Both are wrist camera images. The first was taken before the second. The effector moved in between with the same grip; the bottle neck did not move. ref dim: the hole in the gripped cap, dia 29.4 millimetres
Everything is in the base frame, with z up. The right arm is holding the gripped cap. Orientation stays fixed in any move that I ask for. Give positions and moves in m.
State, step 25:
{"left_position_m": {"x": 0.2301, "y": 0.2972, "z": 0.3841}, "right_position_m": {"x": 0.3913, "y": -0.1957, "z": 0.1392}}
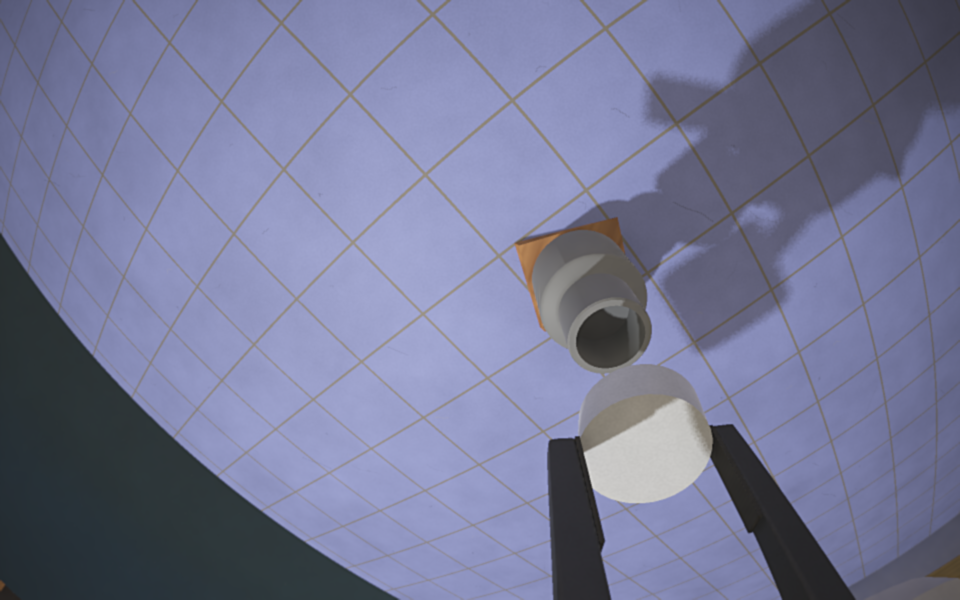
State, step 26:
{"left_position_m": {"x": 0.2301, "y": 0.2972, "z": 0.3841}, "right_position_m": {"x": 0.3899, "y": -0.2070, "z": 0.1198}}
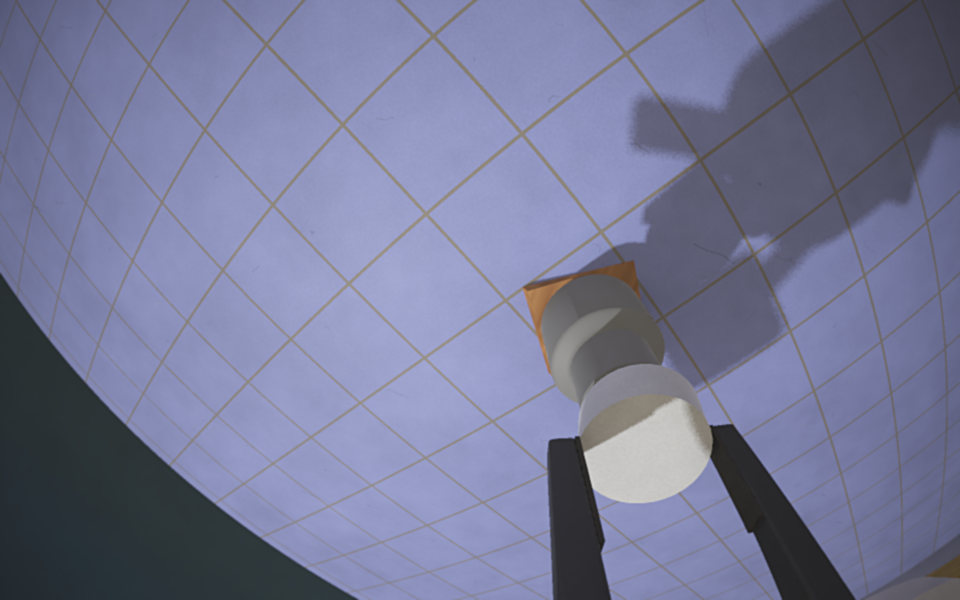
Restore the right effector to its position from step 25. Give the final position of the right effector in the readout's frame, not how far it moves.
{"x": 0.3913, "y": -0.1957, "z": 0.1392}
